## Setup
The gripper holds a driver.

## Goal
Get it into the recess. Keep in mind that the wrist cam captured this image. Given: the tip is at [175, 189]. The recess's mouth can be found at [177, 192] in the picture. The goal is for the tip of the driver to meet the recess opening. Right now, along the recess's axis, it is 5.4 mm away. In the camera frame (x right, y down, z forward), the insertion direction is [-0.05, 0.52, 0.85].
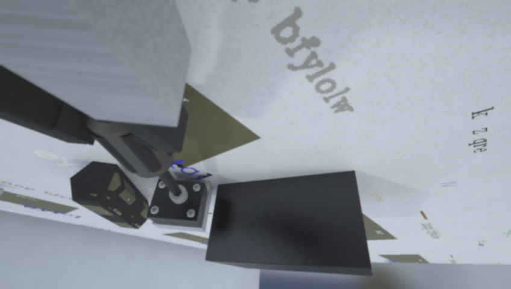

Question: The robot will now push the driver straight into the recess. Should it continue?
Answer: Yes. It's lined up and straight, so slide it straight in.
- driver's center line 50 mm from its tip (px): [153, 159]
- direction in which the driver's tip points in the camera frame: [-0.05, 0.52, 0.85]
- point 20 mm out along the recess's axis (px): [170, 182]
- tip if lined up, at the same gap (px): [175, 189]
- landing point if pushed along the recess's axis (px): [177, 192]
